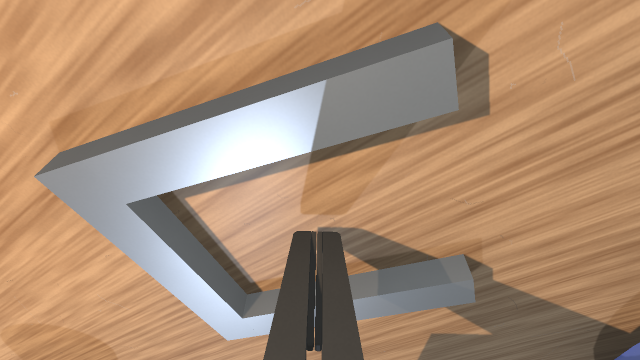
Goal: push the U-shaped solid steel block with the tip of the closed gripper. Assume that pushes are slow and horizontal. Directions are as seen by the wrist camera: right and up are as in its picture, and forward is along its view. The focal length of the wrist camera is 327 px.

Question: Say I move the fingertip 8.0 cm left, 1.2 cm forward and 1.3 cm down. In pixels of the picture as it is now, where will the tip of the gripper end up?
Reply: [111, 263]

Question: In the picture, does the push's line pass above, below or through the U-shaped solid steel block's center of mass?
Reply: Through it

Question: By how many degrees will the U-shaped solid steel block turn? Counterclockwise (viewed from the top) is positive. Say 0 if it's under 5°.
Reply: 0

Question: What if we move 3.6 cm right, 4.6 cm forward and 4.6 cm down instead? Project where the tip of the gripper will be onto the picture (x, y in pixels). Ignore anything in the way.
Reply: [391, 313]
